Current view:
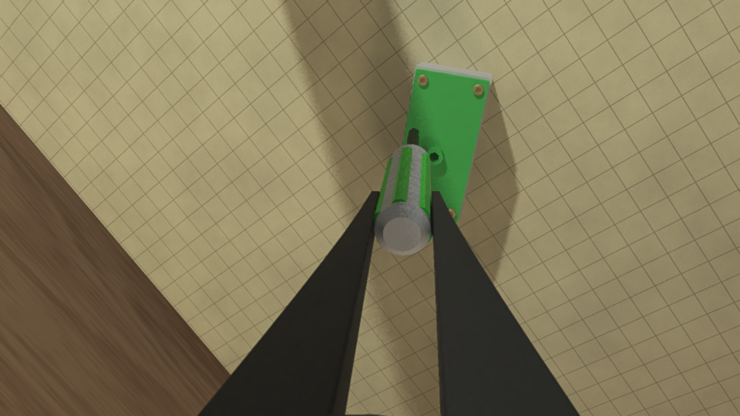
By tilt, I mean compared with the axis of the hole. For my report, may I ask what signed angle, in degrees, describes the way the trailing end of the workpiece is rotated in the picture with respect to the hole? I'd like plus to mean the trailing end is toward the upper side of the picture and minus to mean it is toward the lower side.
-3.7°

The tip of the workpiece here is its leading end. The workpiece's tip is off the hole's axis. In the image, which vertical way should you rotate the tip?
Down

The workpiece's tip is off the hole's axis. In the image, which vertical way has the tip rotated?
Up

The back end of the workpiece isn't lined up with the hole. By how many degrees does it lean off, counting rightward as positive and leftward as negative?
+5.8°

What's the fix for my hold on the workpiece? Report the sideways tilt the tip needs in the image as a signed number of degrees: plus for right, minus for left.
5.8°

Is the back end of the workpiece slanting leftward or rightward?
It slants rightward.

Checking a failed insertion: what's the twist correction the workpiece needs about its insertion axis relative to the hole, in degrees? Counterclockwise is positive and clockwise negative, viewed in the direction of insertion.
-10.0°

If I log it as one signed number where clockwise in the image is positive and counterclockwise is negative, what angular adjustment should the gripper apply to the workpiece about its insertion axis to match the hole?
10.0°

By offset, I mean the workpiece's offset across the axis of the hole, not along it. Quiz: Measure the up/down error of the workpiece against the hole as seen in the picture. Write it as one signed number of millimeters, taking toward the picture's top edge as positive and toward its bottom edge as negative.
+22.9 mm

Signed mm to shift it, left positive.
-8.0 mm

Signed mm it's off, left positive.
8.0 mm
